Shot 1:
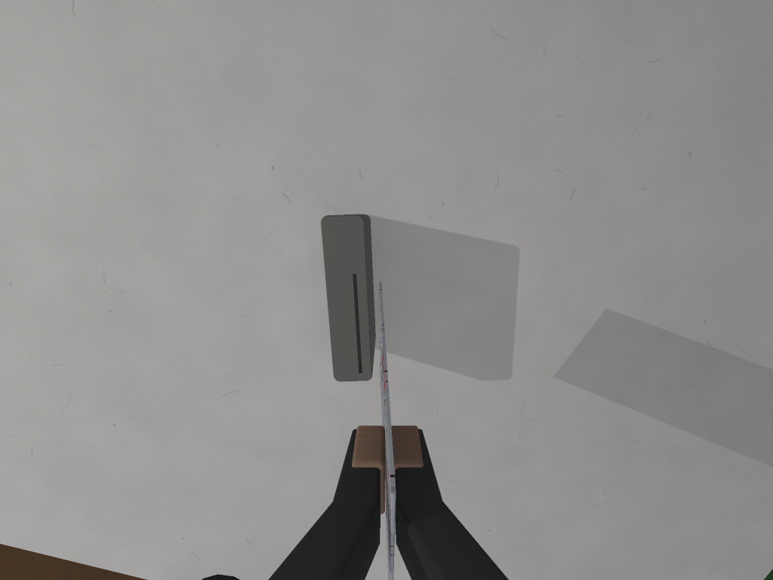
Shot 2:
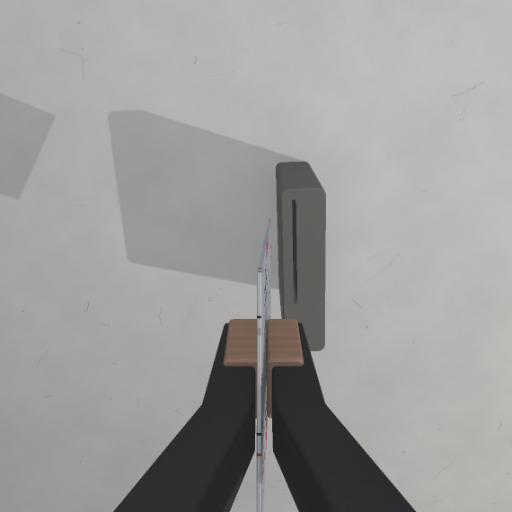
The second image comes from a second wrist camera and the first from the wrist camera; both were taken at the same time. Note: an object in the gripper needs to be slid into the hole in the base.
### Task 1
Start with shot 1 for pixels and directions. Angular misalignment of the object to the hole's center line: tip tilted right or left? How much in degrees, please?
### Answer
left, 5°
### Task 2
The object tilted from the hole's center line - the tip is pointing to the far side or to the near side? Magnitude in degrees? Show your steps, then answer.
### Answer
If it were straight, the object would be seen about 21° from end-on
It's seen about 36° from end-on
Its tail end leans 36 - 21 = 15° to the far side, so its tip points to the near side
So: near side, 15°
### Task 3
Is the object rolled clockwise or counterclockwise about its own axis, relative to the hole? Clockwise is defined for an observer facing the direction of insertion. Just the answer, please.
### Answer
clockwise
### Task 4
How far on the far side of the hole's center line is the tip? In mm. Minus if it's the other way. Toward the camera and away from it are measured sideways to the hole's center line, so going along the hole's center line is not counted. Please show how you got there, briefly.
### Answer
Shot 1: tip at (380, 333), hole at (357, 325)
Shot 2: tip at (269, 280), hole at (294, 253)
Let g be the gap along the axis, d the offset away from shot 1's camera, and s the offset to the right in shot 1
s ≈ 11.8 mm
In shot 1 it looks 0.9 mm out along the axis: 0.35 g + 0.93 d - 0.09 s = 0.9
In shot 2 it looks 9.2 mm out along the axis: 0.47 g - 0.83 d - 0.31 s = 9.2
Solving: g = 18.7 mm, d = -4.9 mm
So: -4.9
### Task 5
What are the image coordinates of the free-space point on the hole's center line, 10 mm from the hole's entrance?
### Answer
(355, 332)
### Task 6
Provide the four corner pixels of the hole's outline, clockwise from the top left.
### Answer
(352, 274), (356, 274), (362, 372), (358, 372)
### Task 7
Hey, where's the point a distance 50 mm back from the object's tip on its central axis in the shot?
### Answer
(385, 425)
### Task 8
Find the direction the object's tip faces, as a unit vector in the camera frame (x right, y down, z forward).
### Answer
[-0.05, -0.48, 0.88]
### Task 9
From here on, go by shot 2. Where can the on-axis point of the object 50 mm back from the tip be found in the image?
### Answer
(265, 331)
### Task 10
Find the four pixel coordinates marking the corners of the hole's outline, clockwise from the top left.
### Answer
(292, 200), (296, 200), (297, 302), (293, 302)
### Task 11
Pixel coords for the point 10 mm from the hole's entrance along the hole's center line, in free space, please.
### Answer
(296, 264)
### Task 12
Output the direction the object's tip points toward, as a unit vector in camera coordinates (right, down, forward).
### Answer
[0.05, 0.02, 1.00]
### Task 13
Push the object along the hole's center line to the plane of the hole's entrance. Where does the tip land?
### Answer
(269, 259)
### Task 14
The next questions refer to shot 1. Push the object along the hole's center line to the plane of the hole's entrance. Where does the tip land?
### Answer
(381, 320)
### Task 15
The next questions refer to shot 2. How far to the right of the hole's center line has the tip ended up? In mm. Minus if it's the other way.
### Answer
-12.7
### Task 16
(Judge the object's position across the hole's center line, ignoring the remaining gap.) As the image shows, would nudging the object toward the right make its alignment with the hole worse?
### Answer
No
